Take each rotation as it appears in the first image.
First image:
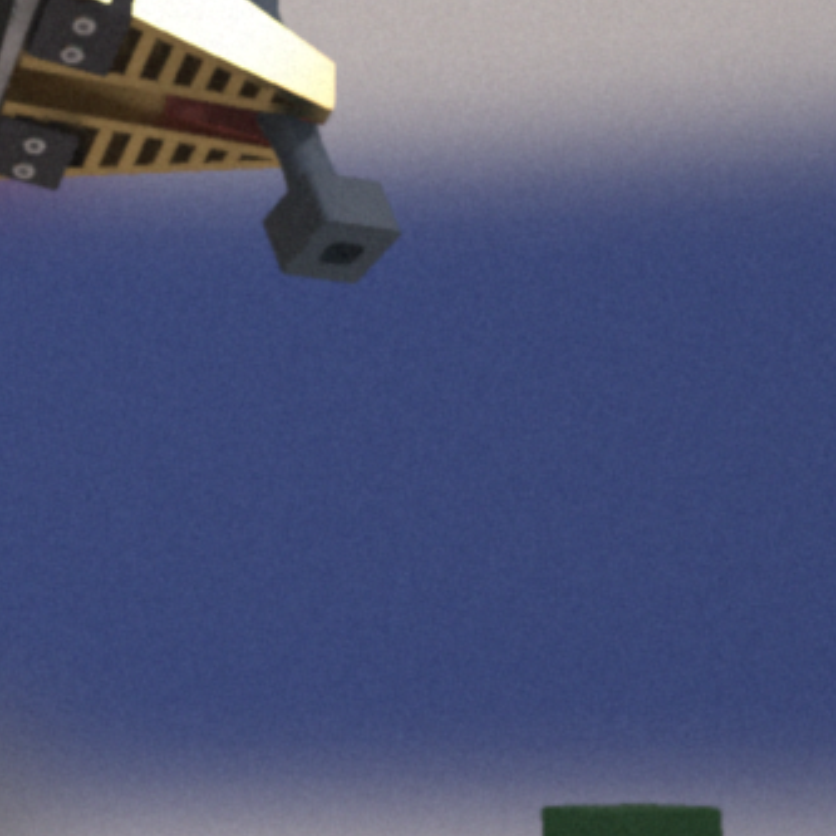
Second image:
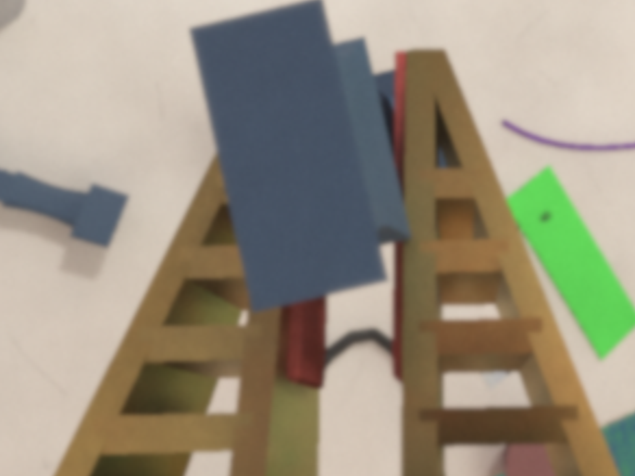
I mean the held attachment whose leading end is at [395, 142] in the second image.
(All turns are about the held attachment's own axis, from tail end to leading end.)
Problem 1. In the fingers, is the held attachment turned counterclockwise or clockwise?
clockwise
